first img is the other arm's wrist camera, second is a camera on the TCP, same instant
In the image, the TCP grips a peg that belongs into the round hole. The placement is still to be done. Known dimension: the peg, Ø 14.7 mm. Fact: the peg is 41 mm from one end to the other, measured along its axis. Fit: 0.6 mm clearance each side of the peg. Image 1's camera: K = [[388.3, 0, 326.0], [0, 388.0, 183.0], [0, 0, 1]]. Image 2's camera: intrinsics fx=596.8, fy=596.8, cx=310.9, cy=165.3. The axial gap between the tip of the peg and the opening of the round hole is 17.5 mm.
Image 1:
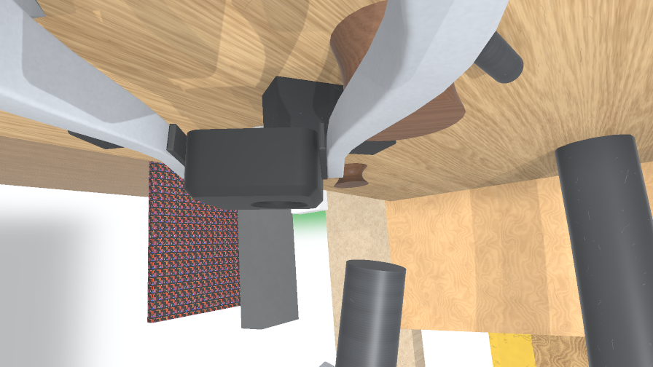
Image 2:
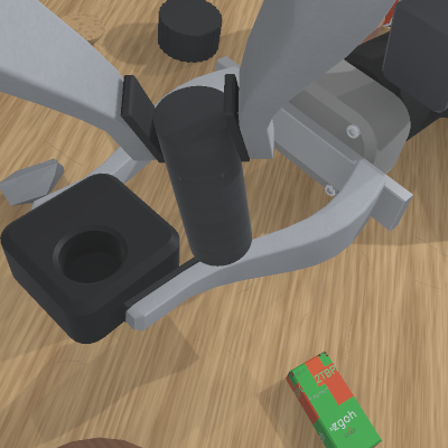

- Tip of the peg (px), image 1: (375, 265)
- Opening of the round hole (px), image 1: (279, 205)
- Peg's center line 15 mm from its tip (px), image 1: (369, 326)
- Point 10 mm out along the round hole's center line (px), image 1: (279, 238)
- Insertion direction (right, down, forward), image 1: [-0.01, -0.98, 0.18]
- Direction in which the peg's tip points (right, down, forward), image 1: [0.11, -0.99, 0.04]
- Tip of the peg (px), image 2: (220, 239)
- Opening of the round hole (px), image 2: (90, 253)
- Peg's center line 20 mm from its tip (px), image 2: (209, 185)
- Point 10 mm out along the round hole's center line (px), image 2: (86, 230)
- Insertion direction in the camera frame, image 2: [-0.17, 0.66, 0.73]
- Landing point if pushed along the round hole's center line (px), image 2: (216, 278)
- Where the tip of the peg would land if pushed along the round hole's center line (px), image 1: (373, 195)
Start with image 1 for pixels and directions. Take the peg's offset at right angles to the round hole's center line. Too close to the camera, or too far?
Too close.
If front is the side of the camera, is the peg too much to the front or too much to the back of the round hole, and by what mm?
Too much to the front, 19.2 mm.
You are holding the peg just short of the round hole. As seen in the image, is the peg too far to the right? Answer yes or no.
Yes
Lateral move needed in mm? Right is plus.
-26.1 mm
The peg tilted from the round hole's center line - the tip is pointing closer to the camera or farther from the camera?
Closer
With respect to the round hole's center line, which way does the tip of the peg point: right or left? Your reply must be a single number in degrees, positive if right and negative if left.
+7
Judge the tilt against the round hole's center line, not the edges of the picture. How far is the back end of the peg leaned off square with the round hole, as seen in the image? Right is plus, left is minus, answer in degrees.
-7°
